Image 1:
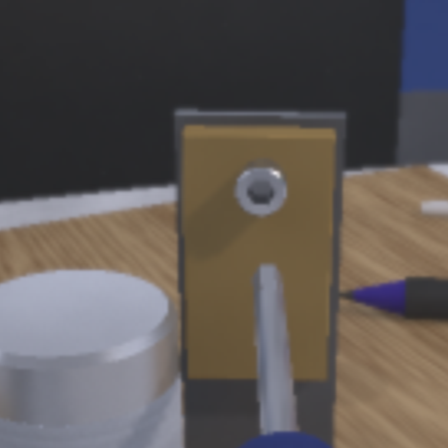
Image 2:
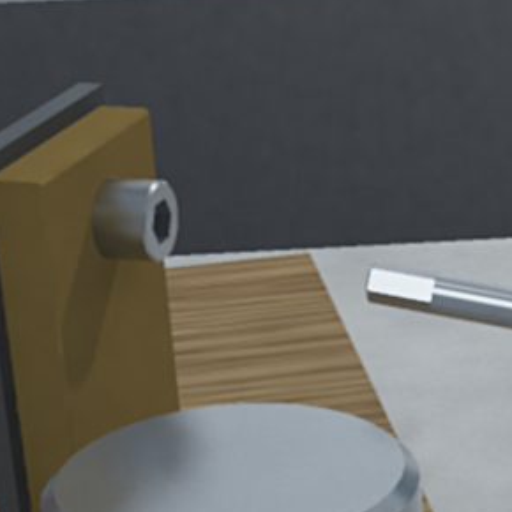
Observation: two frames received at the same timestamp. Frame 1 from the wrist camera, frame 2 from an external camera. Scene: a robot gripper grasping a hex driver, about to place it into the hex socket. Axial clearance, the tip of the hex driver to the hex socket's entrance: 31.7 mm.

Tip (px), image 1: (267, 275)
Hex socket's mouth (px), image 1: (260, 192)
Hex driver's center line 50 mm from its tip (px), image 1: (279, 425)
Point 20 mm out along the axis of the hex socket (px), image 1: (257, 220)
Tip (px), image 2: (370, 281)
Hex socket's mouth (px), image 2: (162, 221)
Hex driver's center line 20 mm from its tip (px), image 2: (500, 306)
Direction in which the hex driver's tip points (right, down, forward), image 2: [-0.98, -0.19, 0.11]
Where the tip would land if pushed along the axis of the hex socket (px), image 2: (174, 268)
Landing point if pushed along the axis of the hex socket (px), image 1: (271, 225)

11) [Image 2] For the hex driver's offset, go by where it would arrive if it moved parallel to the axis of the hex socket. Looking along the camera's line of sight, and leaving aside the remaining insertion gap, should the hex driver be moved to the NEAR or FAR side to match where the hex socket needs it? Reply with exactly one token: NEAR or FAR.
NEAR

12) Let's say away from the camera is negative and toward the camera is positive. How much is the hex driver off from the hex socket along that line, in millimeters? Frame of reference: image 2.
-5.5 mm

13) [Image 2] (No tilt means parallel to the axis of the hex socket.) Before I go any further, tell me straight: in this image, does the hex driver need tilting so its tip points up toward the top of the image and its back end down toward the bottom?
No

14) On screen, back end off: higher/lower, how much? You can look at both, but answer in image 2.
Lower, 6.7°

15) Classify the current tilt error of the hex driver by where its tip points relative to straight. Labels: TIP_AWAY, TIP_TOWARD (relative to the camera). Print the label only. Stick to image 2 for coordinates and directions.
TIP_TOWARD

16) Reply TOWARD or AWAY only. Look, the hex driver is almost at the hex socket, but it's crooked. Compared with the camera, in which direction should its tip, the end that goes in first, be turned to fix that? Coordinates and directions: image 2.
AWAY

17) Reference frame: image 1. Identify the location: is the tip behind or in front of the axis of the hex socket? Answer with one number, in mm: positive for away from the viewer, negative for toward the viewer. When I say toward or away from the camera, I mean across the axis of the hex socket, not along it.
8.1

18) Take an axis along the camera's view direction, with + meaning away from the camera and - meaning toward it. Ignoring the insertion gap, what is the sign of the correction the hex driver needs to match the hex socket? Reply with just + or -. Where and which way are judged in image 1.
-

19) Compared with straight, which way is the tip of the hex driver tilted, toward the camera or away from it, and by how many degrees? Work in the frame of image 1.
Toward the camera, 8.3°

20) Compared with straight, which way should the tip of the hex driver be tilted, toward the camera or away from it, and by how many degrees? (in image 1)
Away from the camera, 8.3°
